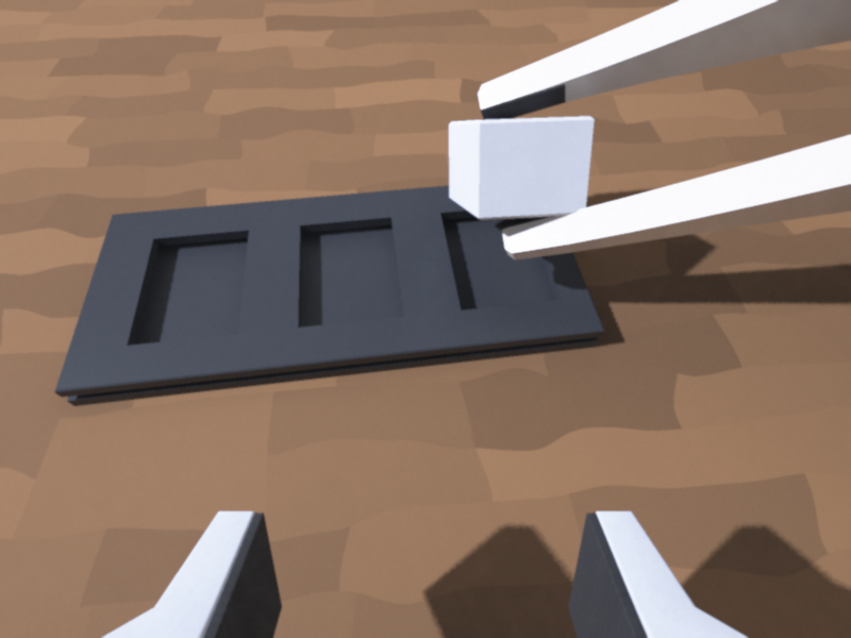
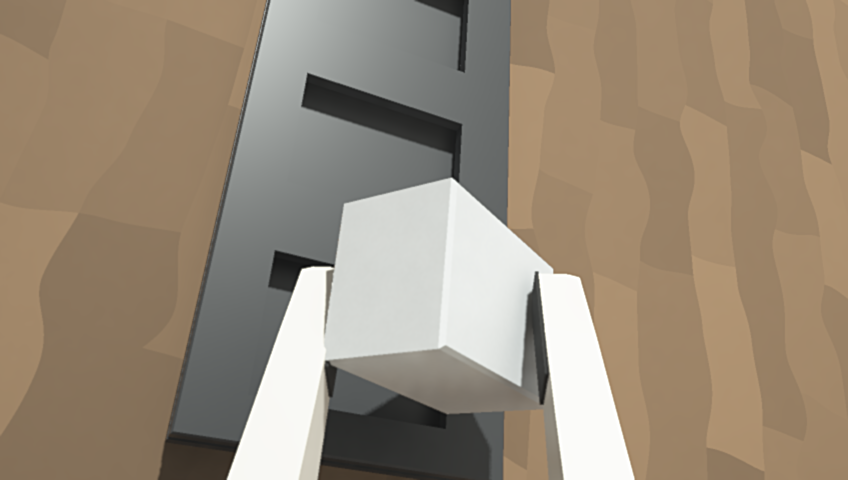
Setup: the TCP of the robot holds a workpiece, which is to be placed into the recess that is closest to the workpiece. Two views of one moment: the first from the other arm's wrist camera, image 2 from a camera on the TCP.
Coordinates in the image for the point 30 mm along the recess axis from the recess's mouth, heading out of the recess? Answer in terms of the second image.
(422, 285)

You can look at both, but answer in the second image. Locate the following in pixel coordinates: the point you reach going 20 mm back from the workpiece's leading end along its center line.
(499, 302)

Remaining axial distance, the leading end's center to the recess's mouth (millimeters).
18 mm

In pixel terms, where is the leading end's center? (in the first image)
(509, 206)

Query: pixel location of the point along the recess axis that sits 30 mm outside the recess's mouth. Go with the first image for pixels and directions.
(512, 170)

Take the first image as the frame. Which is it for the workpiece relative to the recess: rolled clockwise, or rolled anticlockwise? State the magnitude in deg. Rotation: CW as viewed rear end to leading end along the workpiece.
Anticlockwise, 1°

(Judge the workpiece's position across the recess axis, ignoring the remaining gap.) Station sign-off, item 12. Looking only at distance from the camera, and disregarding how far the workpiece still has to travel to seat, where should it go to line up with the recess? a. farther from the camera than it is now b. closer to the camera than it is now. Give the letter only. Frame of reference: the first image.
b

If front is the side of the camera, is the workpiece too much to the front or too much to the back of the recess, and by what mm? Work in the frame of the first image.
Too much to the back, 1 mm.

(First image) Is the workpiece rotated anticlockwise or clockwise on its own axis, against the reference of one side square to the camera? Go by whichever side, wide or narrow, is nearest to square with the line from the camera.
Anticlockwise

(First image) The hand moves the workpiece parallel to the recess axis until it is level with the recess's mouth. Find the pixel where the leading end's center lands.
(500, 252)

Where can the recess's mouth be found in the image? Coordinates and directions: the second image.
(360, 339)

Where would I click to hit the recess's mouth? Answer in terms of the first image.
(497, 253)

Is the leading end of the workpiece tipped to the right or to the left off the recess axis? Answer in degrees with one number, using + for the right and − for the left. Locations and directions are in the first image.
9

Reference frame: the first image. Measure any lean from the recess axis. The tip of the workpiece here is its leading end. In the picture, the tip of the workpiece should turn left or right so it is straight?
left

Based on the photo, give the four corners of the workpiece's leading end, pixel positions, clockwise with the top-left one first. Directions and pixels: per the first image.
(452, 200), (531, 195), (581, 214), (480, 220)

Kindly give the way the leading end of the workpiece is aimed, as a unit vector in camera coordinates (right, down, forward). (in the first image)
[0.03, 0.92, 0.38]

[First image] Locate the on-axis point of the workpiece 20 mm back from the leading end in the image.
(512, 125)

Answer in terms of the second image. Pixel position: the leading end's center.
(395, 315)

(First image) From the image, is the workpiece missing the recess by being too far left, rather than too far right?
No

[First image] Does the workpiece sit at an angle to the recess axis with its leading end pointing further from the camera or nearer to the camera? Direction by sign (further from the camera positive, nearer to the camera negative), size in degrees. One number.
-33

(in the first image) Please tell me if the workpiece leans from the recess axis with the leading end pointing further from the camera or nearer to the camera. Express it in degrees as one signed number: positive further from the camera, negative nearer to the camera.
-33

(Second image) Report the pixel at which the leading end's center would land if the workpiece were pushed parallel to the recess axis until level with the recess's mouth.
(360, 345)

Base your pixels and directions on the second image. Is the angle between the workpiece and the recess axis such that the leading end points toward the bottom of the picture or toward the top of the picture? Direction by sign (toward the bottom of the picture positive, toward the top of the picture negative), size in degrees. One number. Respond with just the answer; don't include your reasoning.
-5
